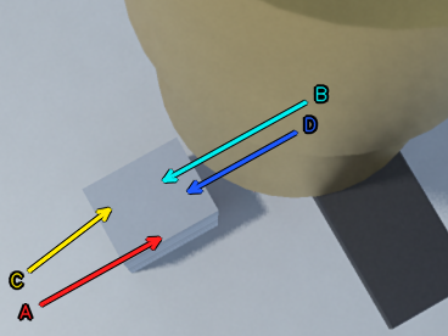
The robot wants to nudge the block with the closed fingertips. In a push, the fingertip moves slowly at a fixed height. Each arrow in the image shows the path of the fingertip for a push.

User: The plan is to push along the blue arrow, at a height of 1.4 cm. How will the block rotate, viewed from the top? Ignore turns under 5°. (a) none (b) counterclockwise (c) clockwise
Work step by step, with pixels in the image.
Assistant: The push goes from [295, 132] to [189, 191].
In the image, it goes mostly left.
The center of mass is at [153, 208].
The push's line passes through the center of mass.
Pushing left, through the center of mass, slides it with almost no turn.
Answer: a
